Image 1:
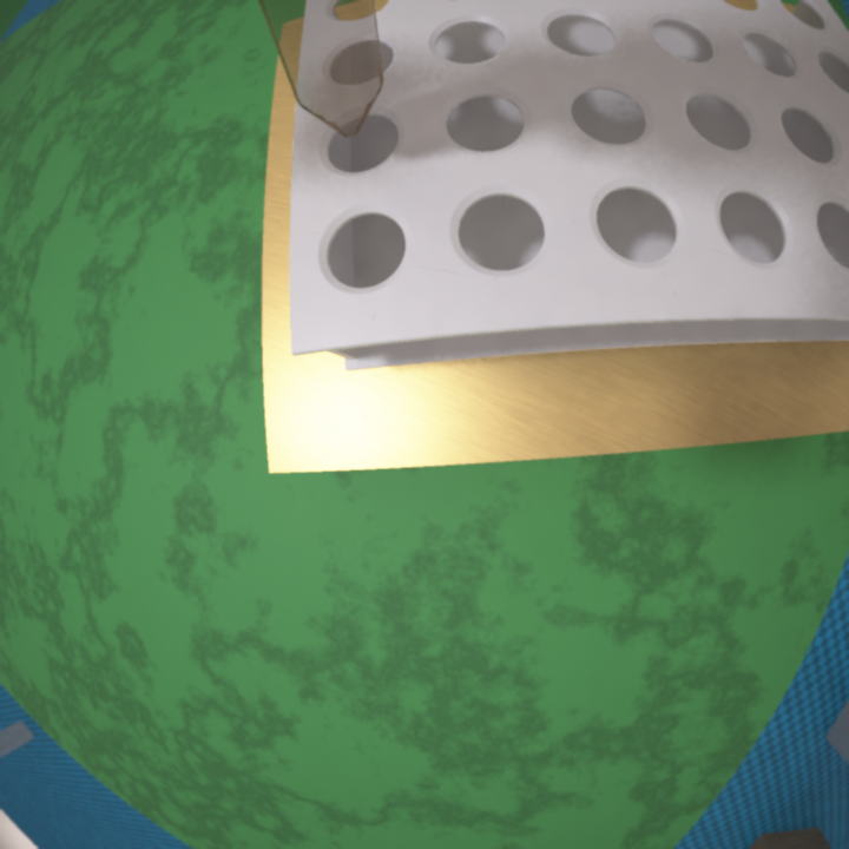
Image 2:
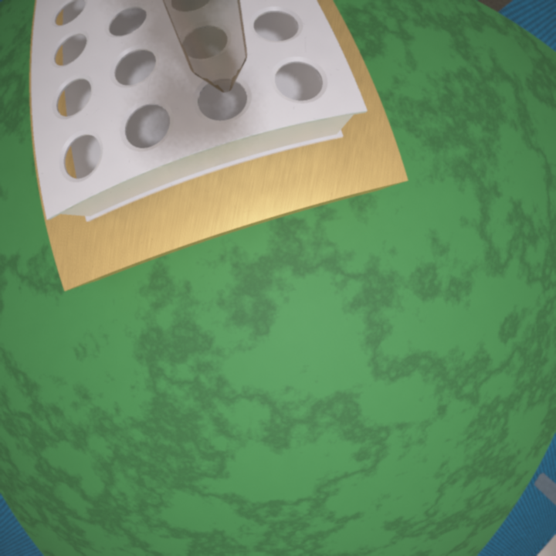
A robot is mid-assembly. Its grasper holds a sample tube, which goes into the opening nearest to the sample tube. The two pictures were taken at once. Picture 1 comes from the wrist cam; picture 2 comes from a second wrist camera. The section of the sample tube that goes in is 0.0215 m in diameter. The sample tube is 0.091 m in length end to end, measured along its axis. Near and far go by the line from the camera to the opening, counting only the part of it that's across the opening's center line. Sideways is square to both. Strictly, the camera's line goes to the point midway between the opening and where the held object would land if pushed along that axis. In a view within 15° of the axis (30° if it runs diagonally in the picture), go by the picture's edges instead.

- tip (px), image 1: [350, 130]
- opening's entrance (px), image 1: [360, 139]
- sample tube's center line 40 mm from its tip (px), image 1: [323, 21]
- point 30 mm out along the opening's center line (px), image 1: [321, 75]
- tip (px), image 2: [225, 87]
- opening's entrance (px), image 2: [221, 97]
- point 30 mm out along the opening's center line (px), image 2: [213, 62]
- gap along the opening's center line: 8.4 mm
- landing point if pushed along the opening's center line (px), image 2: [227, 96]
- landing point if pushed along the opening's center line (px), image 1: [359, 145]
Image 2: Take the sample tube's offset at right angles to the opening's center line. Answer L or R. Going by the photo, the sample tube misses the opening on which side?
R
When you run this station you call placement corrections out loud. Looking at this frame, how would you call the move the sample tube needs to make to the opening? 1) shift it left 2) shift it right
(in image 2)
1
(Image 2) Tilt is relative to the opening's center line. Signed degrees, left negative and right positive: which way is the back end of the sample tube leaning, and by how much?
-2°
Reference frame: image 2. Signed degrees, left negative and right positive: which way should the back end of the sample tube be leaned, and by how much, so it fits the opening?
+2°
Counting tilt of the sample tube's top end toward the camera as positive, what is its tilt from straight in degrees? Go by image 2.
-11°
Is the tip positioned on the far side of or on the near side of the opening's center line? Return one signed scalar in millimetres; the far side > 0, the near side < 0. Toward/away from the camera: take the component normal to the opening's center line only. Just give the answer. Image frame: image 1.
-2.2
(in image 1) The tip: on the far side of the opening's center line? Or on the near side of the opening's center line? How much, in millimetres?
near side, 2.2 mm
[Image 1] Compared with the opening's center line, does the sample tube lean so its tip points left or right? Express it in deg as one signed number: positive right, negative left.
-11
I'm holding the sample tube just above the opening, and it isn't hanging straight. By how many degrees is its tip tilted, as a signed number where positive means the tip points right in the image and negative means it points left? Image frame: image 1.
-11°
